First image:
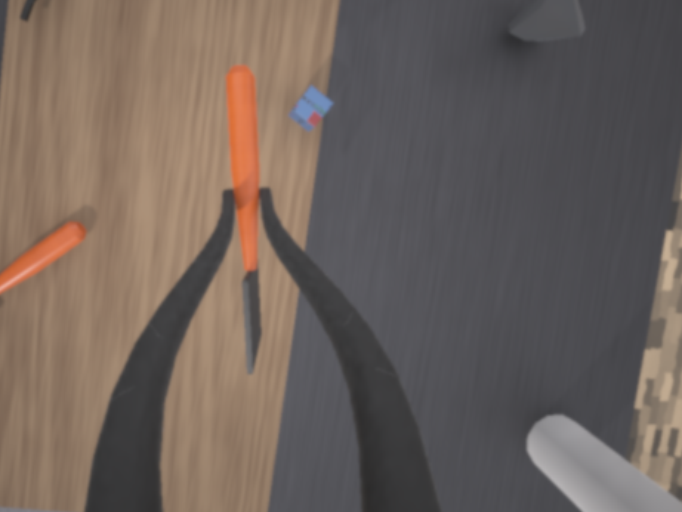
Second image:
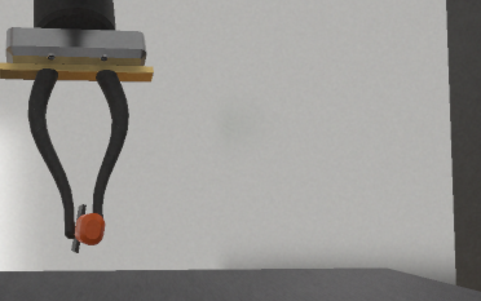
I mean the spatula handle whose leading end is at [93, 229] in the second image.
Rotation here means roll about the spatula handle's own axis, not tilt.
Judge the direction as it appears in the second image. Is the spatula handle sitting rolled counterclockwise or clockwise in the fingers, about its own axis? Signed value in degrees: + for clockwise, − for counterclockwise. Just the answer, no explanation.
10
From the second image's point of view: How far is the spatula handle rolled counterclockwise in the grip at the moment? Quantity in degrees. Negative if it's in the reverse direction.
-10
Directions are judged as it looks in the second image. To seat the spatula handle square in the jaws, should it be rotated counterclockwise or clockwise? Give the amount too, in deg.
10° counterclockwise
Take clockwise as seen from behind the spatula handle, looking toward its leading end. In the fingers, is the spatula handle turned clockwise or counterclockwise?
Counterclockwise
